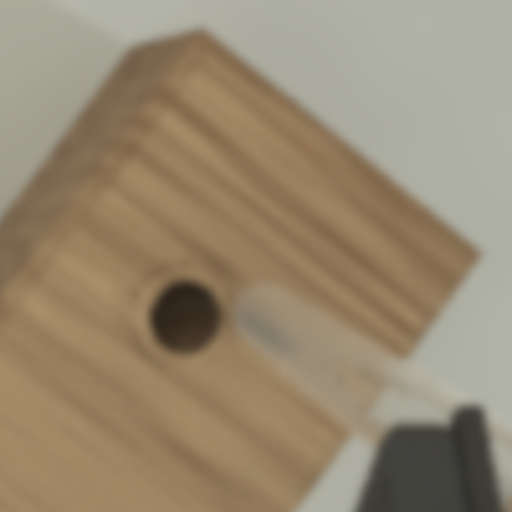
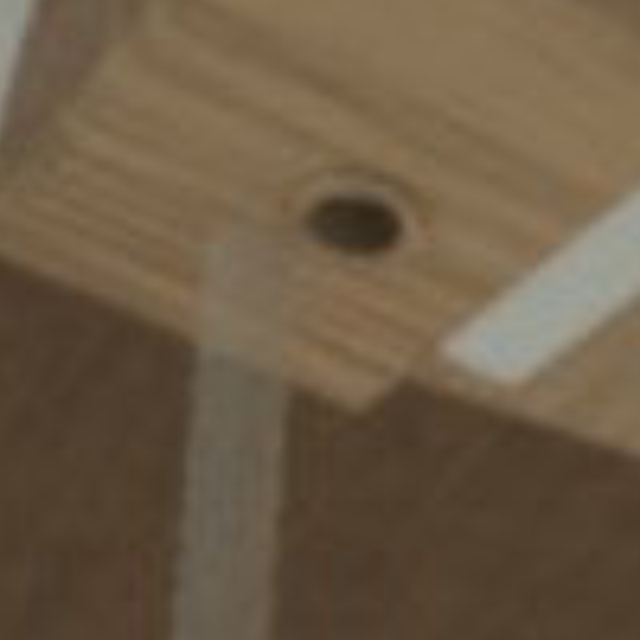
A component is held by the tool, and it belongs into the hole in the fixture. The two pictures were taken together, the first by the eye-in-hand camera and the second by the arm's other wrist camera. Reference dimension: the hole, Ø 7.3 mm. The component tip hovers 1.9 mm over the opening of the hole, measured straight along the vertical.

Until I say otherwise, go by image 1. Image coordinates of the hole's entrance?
(185, 317)
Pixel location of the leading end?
(264, 314)
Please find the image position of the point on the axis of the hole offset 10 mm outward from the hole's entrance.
(209, 328)
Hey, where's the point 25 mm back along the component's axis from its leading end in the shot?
(314, 351)
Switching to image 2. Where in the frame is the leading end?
(252, 245)
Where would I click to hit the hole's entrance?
(354, 225)
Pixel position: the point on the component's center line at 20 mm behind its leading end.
(233, 471)
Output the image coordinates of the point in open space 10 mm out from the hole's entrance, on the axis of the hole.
(335, 335)
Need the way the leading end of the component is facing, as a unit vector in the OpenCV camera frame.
[-0.03, -0.90, 0.43]
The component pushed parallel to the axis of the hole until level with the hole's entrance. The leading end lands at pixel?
(256, 225)
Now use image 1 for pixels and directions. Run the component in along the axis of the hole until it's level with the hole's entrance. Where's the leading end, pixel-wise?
(259, 313)
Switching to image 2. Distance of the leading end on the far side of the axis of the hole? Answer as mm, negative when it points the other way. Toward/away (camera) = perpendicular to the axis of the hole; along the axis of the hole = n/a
+2
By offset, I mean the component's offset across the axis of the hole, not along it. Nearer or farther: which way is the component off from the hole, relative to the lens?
Farther
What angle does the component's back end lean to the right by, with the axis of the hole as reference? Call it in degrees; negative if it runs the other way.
+4.9
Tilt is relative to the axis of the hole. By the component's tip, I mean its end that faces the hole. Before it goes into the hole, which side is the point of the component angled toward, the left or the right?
It's angled toward the left.
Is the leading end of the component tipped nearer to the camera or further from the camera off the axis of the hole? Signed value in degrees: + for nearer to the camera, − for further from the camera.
-2.6
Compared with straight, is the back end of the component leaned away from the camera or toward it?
Toward the camera
